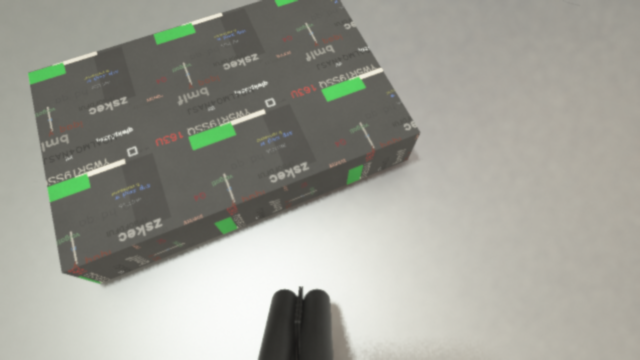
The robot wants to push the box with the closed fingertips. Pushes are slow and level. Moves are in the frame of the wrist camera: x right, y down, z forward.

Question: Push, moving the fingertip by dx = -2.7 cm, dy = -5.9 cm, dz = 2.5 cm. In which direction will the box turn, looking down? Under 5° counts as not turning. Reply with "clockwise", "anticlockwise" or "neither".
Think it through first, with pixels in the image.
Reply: The push goes from (301, 309) to (237, 140).
In the image, it goes mostly up.
The center of mass is at (224, 117). Projected to the push's height, it's at (220, 109).
The push's line passes through the center of mass.
Pushing up, through the center of mass, slides it with almost no turn.
Answer: neither

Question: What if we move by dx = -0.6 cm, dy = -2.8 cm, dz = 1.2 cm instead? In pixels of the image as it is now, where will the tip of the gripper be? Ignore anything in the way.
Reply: (286, 222)
